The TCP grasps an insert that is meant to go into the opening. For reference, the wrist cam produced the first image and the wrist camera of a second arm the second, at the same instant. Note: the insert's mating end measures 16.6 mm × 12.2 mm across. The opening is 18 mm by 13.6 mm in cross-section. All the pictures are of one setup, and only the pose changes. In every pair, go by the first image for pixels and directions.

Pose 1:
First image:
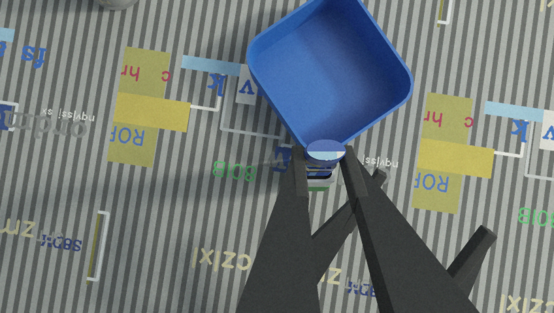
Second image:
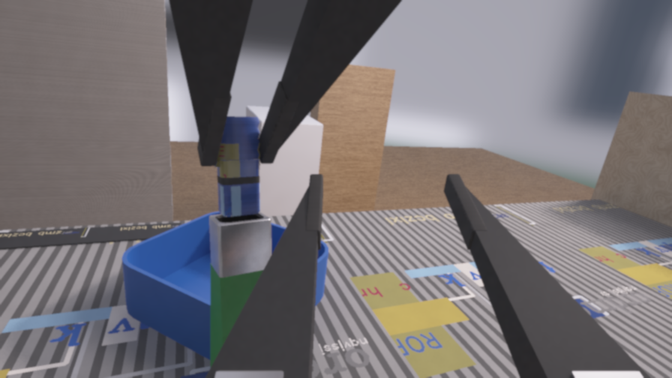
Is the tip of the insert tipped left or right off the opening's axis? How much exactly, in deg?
0°
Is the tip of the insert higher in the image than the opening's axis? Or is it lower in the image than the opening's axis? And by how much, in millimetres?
0.0 mm
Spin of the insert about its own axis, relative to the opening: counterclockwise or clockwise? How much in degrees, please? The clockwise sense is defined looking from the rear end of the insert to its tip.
0°
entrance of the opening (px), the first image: [315, 166]
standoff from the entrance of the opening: 2.2 mm

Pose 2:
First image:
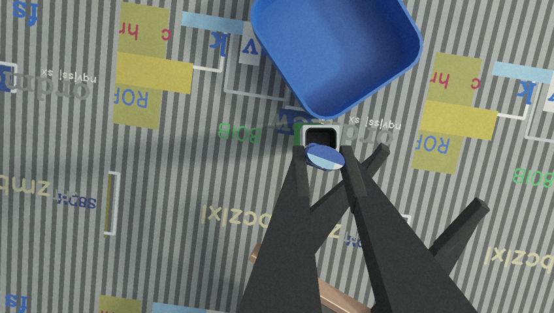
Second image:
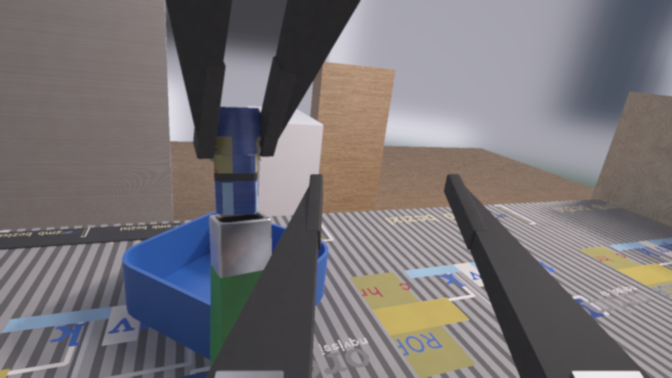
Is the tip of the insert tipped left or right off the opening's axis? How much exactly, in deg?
0°
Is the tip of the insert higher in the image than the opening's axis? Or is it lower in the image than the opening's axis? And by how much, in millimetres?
lower, 11.2 mm
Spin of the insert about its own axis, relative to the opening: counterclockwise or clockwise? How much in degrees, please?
clockwise, 20°
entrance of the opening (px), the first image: [320, 139]
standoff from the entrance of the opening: 5.7 mm

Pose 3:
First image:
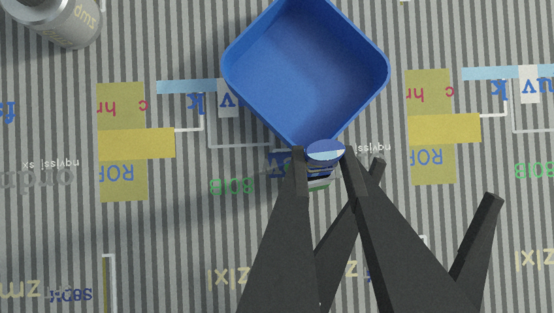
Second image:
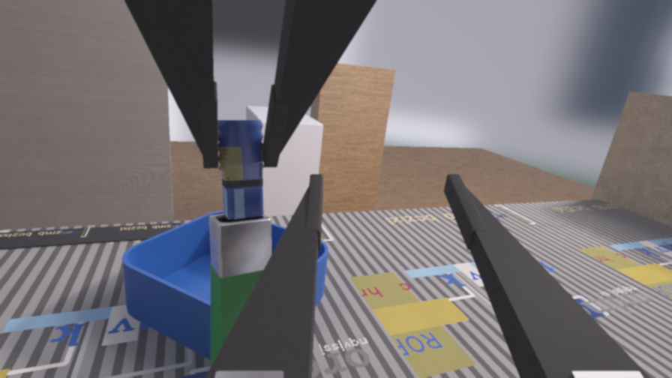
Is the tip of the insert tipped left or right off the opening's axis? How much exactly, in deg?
right, 1°
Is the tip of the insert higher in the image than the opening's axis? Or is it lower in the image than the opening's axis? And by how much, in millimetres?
higher, 0.6 mm
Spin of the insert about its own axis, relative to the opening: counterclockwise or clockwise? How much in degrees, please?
clockwise, 5°
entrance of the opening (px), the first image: [313, 167]
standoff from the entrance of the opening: 0.8 mm

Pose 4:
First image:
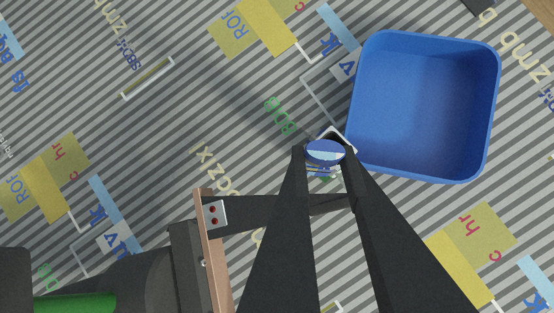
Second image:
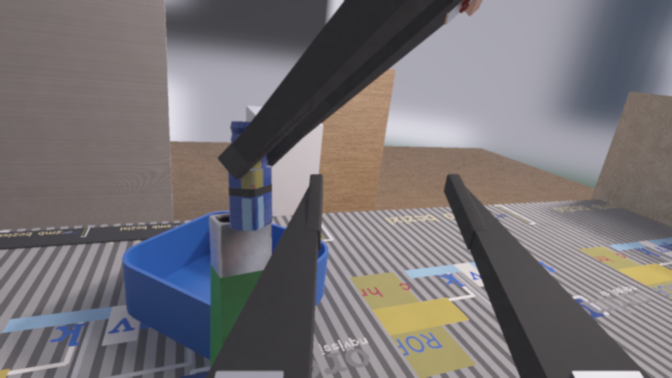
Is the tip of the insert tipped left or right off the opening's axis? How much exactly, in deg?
0°
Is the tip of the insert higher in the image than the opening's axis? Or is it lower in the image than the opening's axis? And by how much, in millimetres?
lower, 11.6 mm
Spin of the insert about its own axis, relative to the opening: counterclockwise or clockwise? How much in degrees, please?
counterclockwise, 41°
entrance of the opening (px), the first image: [334, 147]
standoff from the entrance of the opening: 0.2 mm

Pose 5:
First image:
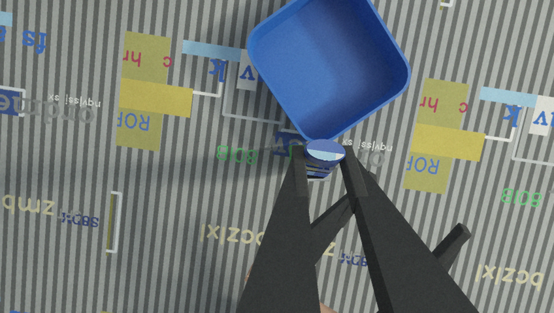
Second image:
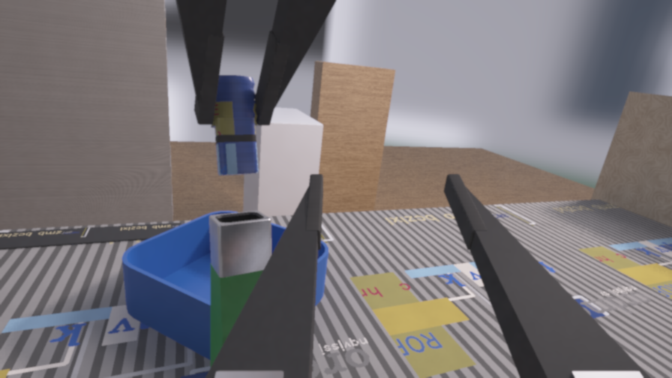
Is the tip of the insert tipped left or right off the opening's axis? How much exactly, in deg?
0°
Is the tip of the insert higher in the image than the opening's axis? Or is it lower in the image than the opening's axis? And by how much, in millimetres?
higher, 0.1 mm
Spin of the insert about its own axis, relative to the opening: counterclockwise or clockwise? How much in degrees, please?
clockwise, 9°
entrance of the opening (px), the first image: [312, 167]
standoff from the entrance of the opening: 19.3 mm
